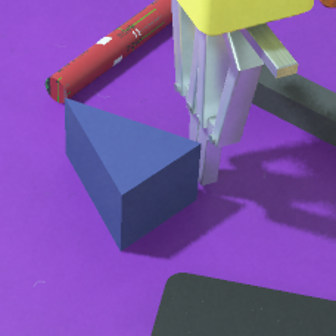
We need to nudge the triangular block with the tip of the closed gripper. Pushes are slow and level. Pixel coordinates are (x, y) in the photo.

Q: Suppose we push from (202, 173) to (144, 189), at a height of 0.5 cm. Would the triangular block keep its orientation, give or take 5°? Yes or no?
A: No
